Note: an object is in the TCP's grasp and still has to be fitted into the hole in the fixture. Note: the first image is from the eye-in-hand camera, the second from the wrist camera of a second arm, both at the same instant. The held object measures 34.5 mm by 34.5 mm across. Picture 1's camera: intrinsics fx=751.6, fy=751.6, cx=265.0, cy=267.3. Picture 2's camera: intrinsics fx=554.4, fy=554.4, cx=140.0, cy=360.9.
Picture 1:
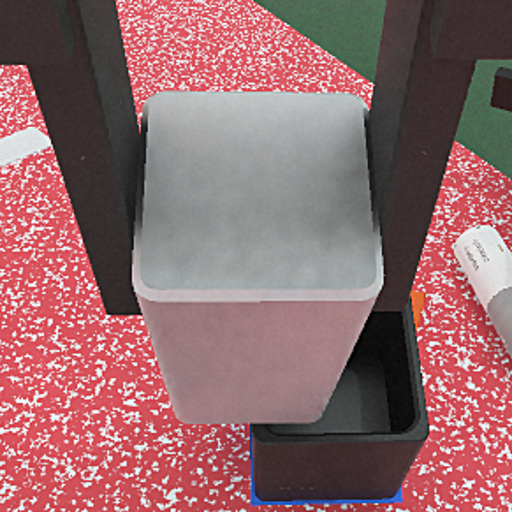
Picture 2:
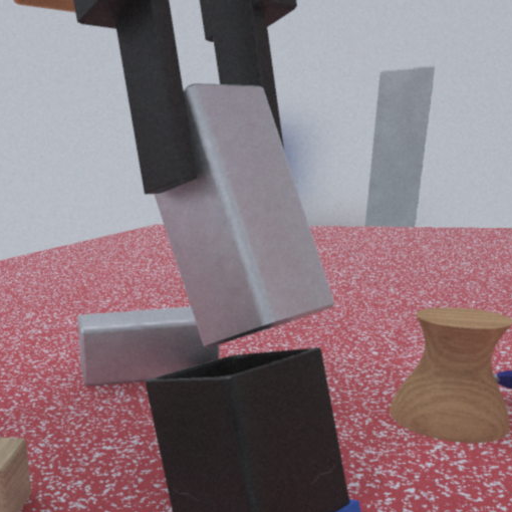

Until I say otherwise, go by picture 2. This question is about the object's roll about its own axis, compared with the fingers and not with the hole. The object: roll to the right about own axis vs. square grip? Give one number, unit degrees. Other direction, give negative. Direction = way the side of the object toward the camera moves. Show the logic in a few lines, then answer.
Across its tip, its midline runs from [237, 338] to [304, 316]
Square in the fingers, that would run from [237, 338] to [304, 316]
So it's rolled about 0°
=> 0
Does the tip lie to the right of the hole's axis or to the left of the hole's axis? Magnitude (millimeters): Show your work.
Tip at [268, 328], hole at [229, 364]
Gap along the axis ≈ 7.8 mm
Pushed straight in, it lands at [272, 350]
Its miss has a component of 44.8 px to the right
Scale that way ≈ 3.09 px/mm
Offset = 44.8 / 3.09 = 14.5 mm
=> Right, 14.5 mm
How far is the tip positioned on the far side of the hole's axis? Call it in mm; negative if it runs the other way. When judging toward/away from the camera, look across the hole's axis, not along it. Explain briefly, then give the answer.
Picture 2: tip at [268, 328], hole at [229, 364]
Picture 1: tip at [248, 352], hole at [335, 360]
Let g be the gap along the axis, d the offset away from picture 2's camera, and s the offset to the right in picture 2
s ≈ 14.5 mm
In picture 2 it looks 9.5 mm out along the axis: 0.99 g + 0.11 d = 9.5
In picture 1 it looks -2.2 mm out along the axis: 0.43 g - 0.78 d + 0.46 s = -2.2
Solving: g = 7.9 mm, d = 15.7 mm
=> +15.7
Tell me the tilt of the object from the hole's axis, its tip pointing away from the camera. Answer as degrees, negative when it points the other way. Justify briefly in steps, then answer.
Tip at [268, 328]
50 mm back along its center line: [222, 189]
If it were straight, that would be at [240, 181]
The difference has a component of 2.2 px further from the camera
At about 0.58 px/mm, that's 2.2 / 0.58 = 3.8 mm
Its back end leans asin(3.8 / 50) = 4° that way, so its tip points nearer to the camera
=> -4
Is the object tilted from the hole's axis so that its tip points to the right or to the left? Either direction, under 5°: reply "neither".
Right
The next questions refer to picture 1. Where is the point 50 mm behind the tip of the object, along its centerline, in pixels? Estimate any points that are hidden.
[253, 266]
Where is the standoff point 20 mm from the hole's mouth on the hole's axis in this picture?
[343, 322]
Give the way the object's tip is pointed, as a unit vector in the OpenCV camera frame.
[-0.04, 0.41, 0.91]
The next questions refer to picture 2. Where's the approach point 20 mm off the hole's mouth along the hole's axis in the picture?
[217, 302]
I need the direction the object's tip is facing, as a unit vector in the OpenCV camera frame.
[0.31, 0.95, -0.02]
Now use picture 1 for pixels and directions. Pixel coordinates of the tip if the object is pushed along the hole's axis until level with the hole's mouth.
[249, 365]
